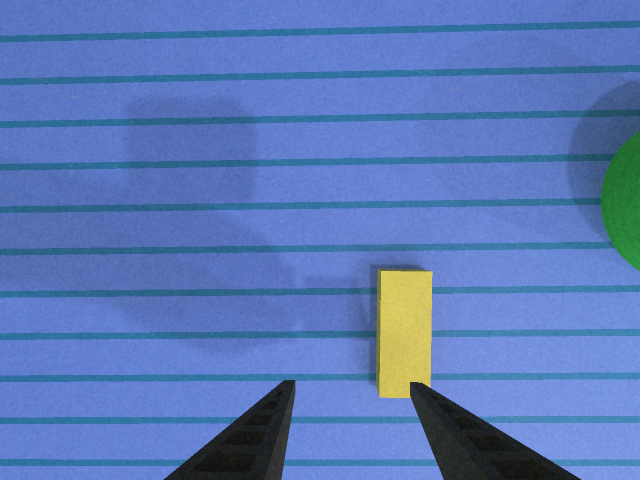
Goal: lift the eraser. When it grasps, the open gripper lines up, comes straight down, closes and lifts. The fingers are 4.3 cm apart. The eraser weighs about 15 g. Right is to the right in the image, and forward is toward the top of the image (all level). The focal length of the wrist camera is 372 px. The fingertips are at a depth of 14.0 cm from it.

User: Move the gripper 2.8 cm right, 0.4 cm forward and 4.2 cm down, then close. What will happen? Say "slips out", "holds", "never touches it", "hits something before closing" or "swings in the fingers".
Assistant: holds

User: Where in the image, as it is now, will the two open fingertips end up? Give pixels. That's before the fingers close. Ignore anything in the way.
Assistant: [360, 344] and [449, 345]

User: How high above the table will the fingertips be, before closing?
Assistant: 0.8 cm

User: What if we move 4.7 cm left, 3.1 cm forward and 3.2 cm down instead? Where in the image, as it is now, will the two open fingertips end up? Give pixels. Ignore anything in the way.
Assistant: [200, 290] and [292, 292]

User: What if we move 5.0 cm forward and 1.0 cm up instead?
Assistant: [292, 254] and [416, 255]
